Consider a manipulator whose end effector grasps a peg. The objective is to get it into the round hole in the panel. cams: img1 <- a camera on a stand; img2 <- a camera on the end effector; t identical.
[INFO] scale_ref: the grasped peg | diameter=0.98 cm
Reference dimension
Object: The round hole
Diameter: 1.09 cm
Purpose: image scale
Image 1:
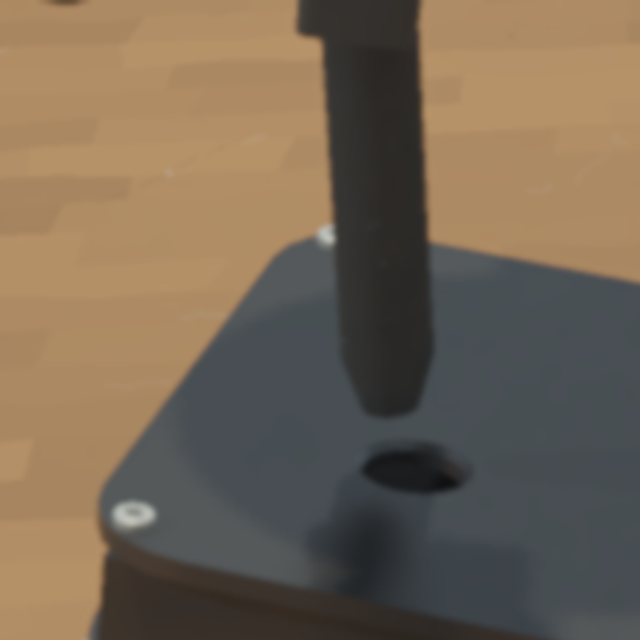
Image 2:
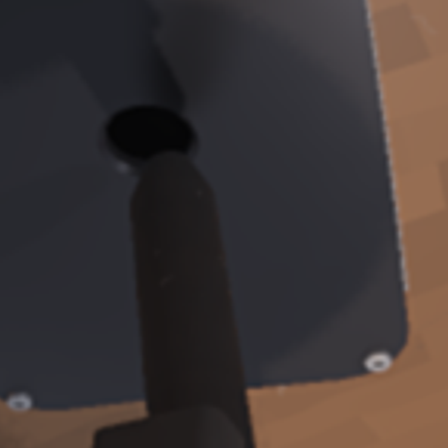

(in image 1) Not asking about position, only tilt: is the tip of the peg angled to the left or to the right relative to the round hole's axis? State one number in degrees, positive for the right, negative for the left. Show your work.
Tip at (390, 405)
30 mm back along its center line: (375, 131)
If it were straight, that would be at (421, 130)
The difference has a component of 45.8 px to the left
At about 10.13 px/mm, that's 45.8 / 10.13 = 4.5 mm
Its rear end leans asin(4.5 / 30) = 9° that way, so its tip points to the right
Final answer: 9
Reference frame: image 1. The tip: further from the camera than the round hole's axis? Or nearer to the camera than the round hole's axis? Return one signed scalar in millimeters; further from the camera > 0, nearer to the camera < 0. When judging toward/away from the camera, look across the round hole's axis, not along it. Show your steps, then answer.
Image 1: tip at (390, 405), round hole at (414, 466)
Image 2: tip at (168, 172), round hole at (147, 142)
Let g be the gap along the axis, d the offset away from image 1's camera, and s the offset to the right in image 1
s ≈ -3.2 mm
In image 1 it looks 6.0 mm out along the axis: 0.89 g + 0.45 d = 6.0
In image 2 it looks 2.8 mm across the axis (right is positive): 0.53 d - 0.85 s = 2.8
Solving: g = 6.7 mm, d = 0.2 mm
Final answer: 0.2
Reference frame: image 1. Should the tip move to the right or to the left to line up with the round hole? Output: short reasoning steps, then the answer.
Tip at (390, 405), round hole at (414, 466)
Gap along the axis ≈ 6.7 mm
Pushed straight in, it lands at (383, 462)
Its miss has a component of 31.0 px to the left
Scale that way ≈ 9.61 px/mm
Offset = 31.0 / 9.61 = 3.2 mm
Final answer: Right
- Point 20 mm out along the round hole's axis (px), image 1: (435, 289)
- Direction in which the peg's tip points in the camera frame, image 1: [0.08, 0.81, 0.58]
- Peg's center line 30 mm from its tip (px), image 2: (192, 367)
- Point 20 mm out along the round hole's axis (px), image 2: (136, 264)
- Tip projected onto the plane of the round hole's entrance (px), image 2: (171, 134)
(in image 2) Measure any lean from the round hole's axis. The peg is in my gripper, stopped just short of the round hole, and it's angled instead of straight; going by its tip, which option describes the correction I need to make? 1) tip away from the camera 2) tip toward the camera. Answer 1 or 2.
2
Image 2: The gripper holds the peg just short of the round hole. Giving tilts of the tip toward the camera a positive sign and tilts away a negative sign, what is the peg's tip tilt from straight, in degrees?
-5°
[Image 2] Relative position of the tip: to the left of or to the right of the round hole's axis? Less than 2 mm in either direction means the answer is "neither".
Right
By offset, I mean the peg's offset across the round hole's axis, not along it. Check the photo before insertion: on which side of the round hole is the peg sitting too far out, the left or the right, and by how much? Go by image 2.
The right, 2.8 mm
